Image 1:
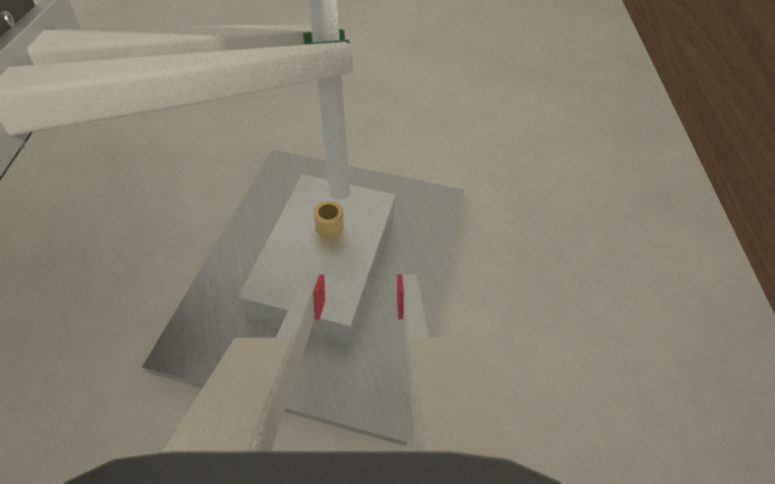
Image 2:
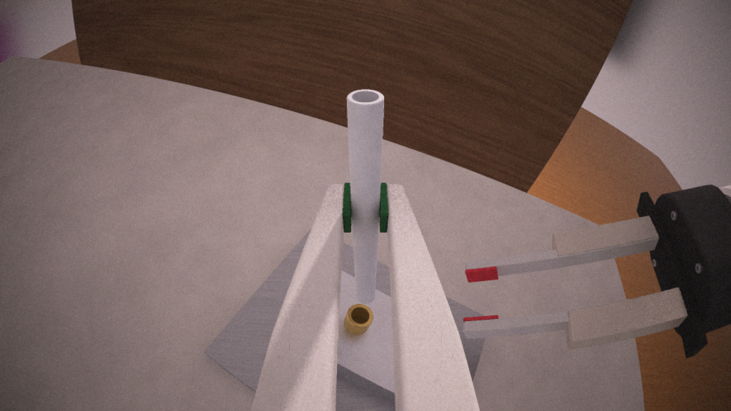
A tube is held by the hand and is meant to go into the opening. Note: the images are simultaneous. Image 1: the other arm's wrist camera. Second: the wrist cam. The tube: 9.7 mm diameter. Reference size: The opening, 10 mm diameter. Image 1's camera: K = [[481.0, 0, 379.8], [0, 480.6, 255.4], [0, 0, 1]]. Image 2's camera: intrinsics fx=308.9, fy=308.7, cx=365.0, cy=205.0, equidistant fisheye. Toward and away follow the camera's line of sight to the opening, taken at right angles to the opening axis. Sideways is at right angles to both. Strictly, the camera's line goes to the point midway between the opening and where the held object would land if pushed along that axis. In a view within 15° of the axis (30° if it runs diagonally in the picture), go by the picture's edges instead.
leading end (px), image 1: (339, 193)
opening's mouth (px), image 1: (328, 211)
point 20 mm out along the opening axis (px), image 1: (325, 182)
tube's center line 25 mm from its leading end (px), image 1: (335, 145)
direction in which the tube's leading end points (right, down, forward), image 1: [0.02, 0.74, 0.67]
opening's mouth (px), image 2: (360, 315)
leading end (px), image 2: (365, 295)
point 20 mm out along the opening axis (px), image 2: (368, 298)
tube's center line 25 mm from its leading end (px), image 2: (365, 269)
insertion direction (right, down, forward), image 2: [-0.20, 0.69, 0.70]
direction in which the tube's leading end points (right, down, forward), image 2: [0.00, 0.70, 0.72]
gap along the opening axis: 12.0 mm
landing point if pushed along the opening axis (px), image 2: (360, 305)
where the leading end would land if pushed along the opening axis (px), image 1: (340, 210)
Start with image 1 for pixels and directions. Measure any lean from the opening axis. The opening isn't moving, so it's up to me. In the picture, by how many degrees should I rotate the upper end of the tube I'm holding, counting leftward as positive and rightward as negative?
-2°
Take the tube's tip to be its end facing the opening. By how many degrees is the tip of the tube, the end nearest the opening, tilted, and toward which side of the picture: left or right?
2° to the right
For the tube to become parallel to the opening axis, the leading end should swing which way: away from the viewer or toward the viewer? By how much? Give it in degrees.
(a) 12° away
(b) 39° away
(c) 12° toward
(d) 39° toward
a
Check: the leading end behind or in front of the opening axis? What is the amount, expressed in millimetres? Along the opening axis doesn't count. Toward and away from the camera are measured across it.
0.3 mm behind
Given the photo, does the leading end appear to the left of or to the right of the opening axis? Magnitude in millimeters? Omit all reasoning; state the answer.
6.1 mm right
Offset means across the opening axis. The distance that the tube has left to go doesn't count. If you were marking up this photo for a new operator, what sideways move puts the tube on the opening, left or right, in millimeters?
Left, 6.1 mm
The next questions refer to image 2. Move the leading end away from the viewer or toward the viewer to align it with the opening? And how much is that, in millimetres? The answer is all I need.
5.7 mm toward
